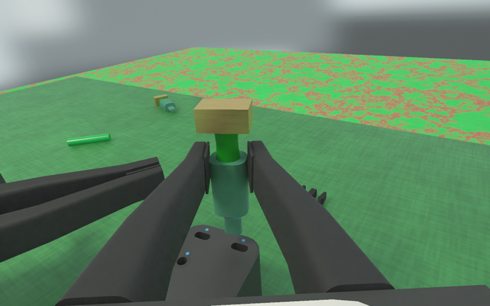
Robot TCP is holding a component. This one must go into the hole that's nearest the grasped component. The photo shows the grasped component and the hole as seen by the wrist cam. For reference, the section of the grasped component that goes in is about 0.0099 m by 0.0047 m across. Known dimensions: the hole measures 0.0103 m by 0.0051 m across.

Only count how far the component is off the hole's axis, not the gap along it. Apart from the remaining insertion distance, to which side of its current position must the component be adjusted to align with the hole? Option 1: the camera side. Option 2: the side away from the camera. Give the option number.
1
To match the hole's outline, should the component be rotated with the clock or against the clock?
with
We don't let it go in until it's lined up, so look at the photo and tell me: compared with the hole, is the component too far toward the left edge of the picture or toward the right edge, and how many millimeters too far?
Toward the left edge, 2.3 mm
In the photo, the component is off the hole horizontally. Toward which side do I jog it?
The right side
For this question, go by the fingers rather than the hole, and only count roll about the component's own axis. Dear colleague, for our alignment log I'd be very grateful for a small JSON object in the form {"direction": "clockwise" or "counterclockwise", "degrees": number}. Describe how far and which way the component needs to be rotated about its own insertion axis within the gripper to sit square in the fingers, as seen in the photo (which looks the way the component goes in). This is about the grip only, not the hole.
{"direction": "counterclockwise", "degrees": 11}
